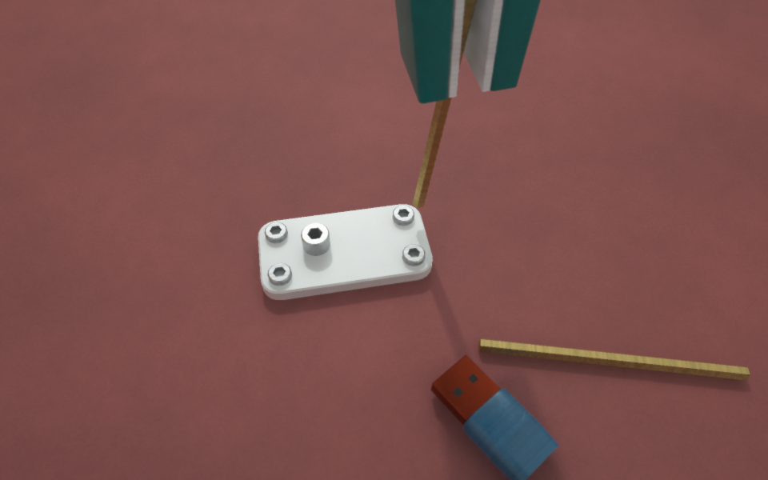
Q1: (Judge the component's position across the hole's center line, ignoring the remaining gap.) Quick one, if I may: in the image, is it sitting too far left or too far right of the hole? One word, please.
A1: right
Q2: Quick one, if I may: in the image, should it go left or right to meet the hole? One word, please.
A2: left
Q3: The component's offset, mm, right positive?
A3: 29.8 mm
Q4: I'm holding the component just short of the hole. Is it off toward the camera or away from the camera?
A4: It's off away from the camera.
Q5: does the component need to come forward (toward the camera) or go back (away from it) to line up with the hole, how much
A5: forward, 9.8 mm
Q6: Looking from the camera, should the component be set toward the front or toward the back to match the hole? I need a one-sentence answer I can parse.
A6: It should be set toward the front.
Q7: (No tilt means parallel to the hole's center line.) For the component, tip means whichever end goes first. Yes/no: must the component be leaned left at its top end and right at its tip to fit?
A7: yes
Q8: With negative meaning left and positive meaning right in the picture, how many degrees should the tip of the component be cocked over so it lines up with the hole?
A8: 5°
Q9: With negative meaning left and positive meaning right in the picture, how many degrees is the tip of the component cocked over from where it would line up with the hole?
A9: -5°
